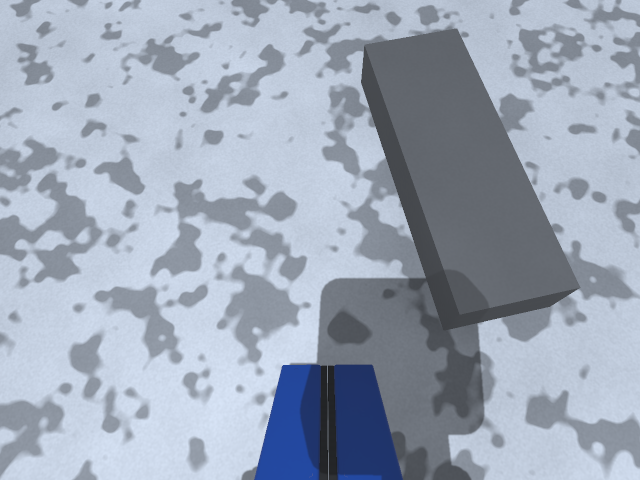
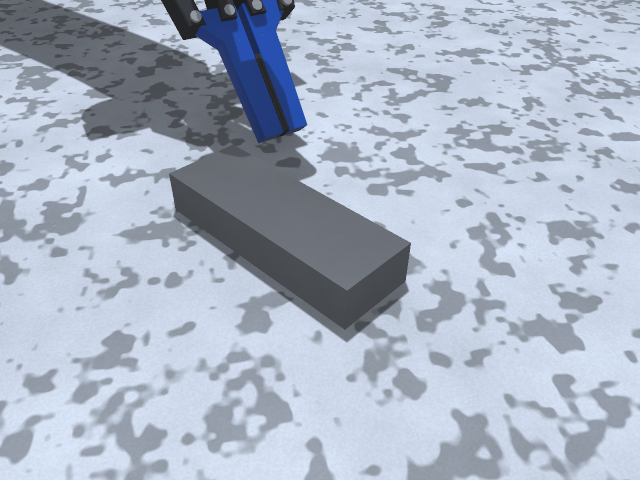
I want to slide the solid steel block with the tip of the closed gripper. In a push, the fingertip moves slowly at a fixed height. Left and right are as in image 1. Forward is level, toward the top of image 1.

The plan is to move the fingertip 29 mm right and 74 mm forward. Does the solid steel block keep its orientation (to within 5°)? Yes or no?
No
